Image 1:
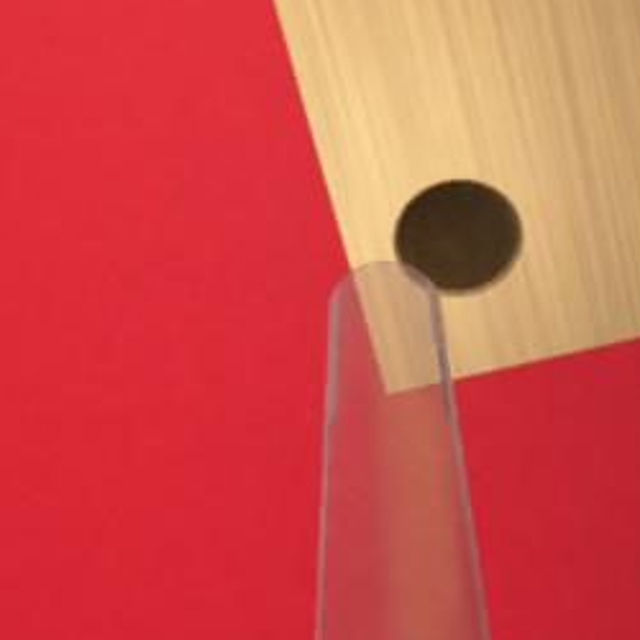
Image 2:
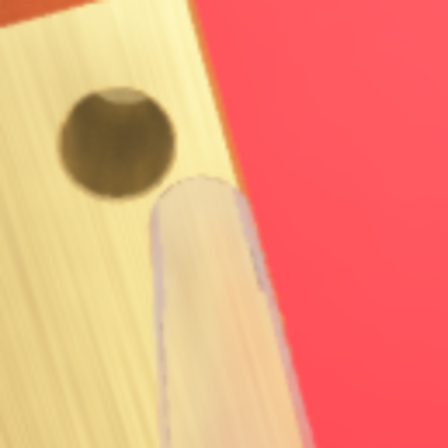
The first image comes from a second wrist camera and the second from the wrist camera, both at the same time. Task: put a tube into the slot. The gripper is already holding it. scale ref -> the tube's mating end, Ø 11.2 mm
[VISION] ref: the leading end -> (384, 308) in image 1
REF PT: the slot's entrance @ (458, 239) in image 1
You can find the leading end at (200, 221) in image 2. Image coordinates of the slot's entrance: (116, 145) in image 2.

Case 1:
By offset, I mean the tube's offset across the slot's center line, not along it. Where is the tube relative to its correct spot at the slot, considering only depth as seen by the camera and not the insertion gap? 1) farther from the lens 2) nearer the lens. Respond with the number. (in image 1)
2
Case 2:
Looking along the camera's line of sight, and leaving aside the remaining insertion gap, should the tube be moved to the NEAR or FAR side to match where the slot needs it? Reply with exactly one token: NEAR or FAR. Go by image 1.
FAR
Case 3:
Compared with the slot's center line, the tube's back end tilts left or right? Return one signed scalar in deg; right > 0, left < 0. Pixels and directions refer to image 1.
-1.1
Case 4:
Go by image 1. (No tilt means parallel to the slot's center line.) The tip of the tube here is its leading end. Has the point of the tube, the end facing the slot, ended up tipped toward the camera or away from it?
Away from it
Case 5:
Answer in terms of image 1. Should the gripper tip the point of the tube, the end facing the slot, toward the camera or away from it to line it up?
Toward the camera
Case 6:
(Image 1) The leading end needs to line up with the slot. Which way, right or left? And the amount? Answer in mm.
right, 8.9 mm
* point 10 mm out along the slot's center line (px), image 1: (467, 277)
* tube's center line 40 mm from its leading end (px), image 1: (398, 567)
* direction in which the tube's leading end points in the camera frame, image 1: [0.04, -0.32, 0.95]
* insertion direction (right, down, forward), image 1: [0.01, -0.34, 0.94]
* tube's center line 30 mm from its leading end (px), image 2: (223, 367)
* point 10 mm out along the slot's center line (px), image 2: (114, 172)
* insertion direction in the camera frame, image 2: [-0.03, -0.18, 0.98]
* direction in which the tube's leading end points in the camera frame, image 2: [-0.06, -0.20, 0.98]
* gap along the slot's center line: 20.6 mm
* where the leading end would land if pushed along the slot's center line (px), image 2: (193, 158)
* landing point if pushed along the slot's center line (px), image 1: (376, 223)
